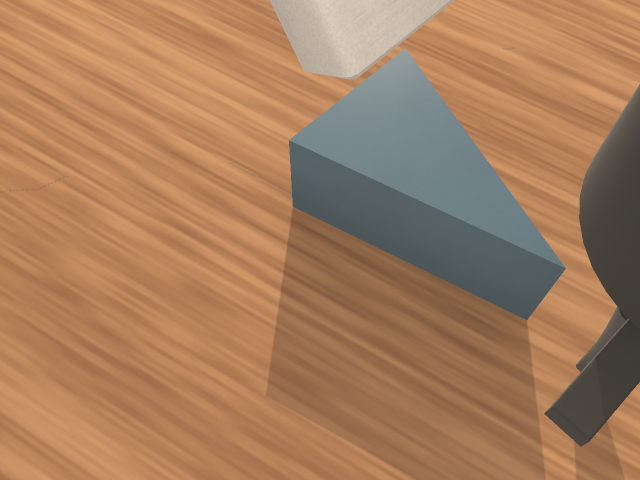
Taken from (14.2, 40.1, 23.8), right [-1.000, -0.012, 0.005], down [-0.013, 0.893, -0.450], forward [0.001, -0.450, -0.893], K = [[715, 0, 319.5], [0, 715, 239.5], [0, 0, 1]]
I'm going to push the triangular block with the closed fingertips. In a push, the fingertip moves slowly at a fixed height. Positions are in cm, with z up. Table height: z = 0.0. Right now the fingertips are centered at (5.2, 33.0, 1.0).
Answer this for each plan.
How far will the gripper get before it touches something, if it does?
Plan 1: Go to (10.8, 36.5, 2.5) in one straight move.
All the way
